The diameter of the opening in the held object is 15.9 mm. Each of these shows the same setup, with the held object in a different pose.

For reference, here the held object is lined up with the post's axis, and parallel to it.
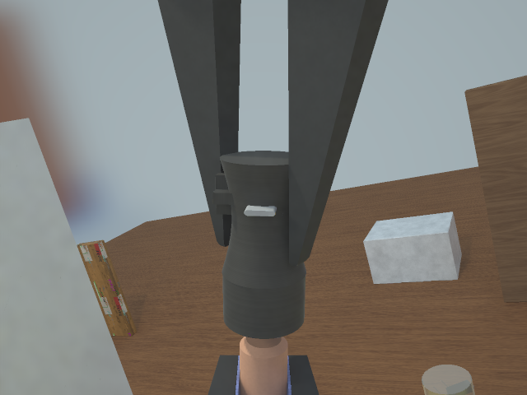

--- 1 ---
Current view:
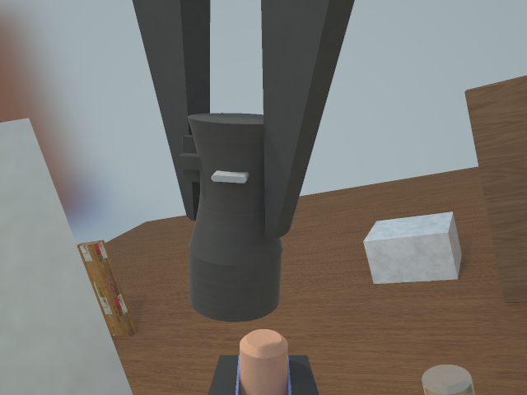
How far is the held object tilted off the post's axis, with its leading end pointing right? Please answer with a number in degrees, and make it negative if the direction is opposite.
-1.9
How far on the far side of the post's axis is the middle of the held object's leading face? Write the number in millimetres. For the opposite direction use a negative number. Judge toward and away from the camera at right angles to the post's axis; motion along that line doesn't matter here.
-10.6
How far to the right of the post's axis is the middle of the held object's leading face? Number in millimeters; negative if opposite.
-8.3

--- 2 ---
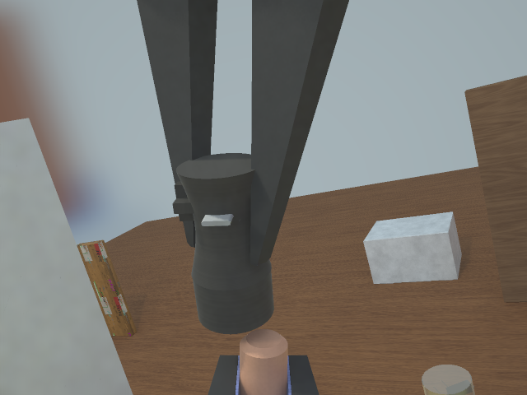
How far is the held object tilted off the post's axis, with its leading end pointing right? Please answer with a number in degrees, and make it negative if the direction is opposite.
4.7
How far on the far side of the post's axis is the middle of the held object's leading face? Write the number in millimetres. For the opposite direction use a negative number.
8.4
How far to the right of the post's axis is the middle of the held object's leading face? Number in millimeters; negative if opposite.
-8.5

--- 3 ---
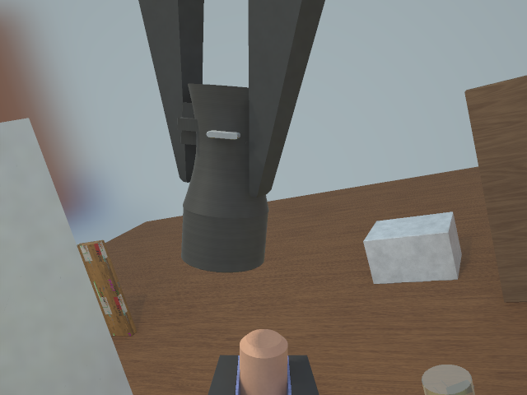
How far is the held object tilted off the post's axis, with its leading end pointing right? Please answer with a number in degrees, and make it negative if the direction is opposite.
-4.2
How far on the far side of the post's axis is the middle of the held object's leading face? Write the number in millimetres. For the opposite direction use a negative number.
1.7
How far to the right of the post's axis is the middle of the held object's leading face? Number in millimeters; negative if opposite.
-11.9
